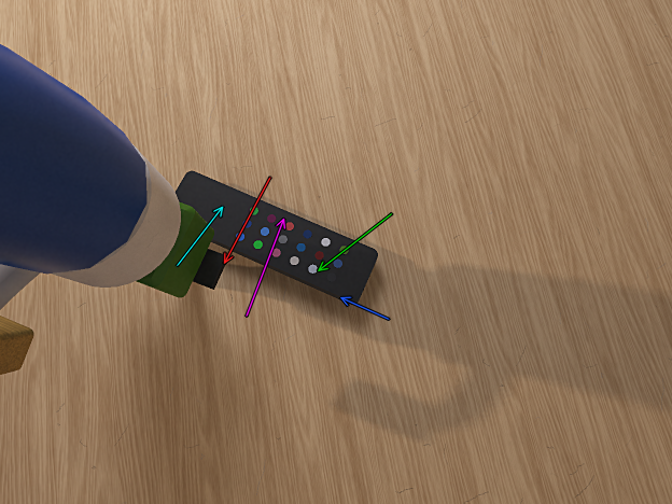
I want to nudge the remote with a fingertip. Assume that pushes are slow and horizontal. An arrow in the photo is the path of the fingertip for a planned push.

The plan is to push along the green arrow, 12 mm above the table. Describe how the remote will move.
It slides, and turns clockwise by about 25° (seen from above).
